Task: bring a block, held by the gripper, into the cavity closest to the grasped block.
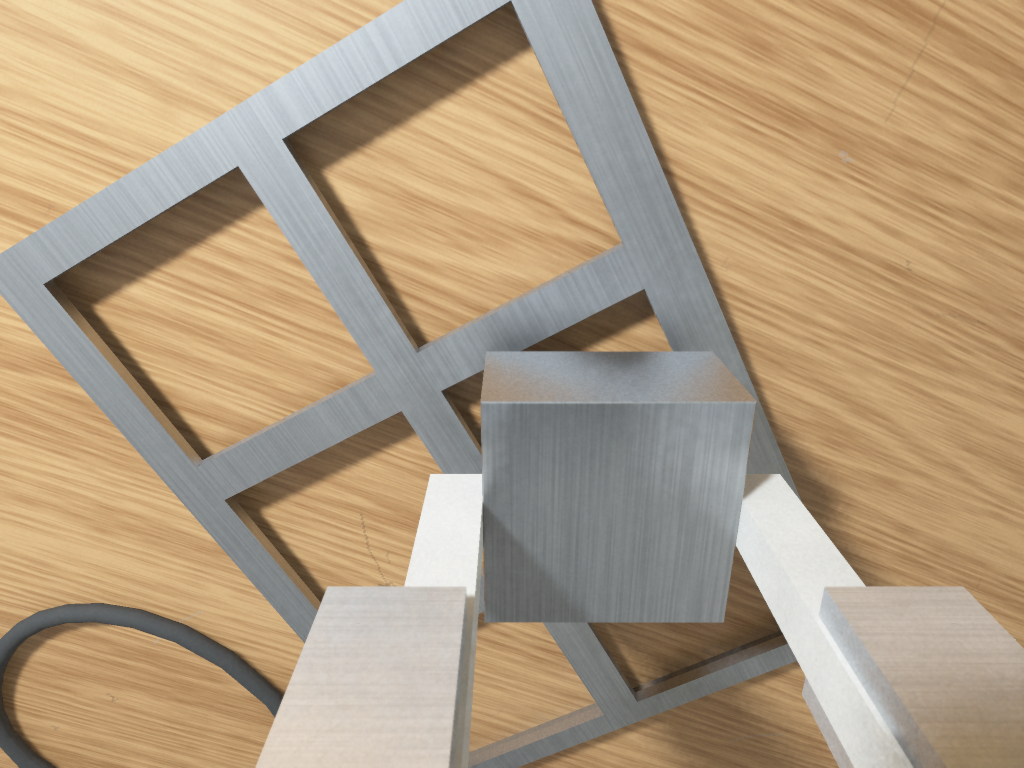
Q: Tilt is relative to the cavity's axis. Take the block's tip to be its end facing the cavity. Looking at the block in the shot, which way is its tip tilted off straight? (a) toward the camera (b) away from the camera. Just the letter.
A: b
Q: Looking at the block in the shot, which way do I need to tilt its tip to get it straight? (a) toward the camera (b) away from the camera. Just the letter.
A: a
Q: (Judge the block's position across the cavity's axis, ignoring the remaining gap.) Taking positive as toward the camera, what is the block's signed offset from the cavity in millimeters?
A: -1 mm
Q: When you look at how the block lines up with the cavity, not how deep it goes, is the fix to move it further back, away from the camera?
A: No
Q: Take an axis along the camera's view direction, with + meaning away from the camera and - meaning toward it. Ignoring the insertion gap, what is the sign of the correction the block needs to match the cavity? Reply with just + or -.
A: -
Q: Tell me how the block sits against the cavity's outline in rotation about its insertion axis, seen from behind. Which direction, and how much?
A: Clockwise, 28 degrees
